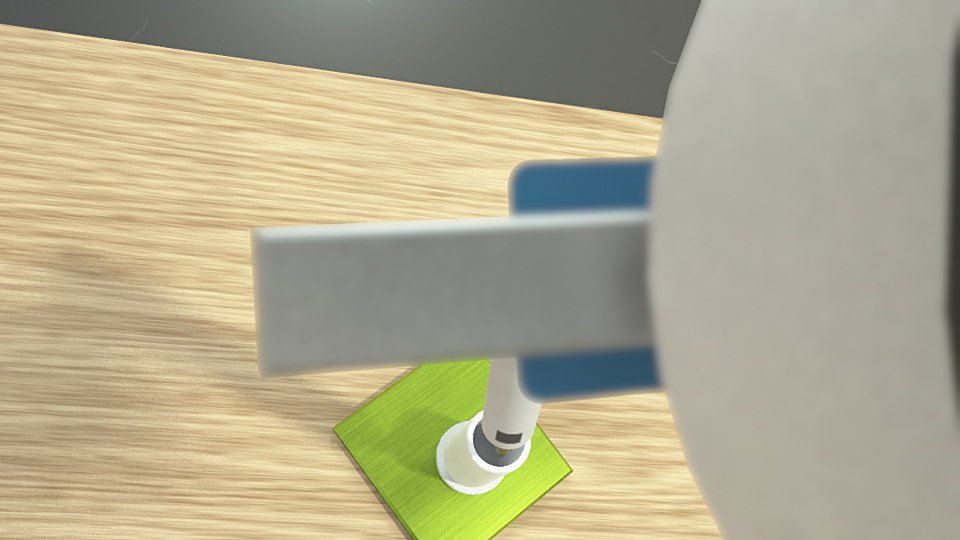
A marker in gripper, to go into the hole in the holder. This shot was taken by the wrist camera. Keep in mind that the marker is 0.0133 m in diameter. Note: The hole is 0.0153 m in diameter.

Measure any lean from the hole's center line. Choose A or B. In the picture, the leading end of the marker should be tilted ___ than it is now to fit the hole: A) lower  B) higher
B
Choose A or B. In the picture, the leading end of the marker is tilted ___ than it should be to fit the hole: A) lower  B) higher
A
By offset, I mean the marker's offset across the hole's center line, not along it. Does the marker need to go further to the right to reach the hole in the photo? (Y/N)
Y
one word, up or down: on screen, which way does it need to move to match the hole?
up
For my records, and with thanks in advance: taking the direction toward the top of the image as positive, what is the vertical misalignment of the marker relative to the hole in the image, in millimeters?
-6 mm
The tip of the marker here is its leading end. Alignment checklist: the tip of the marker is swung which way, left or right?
right
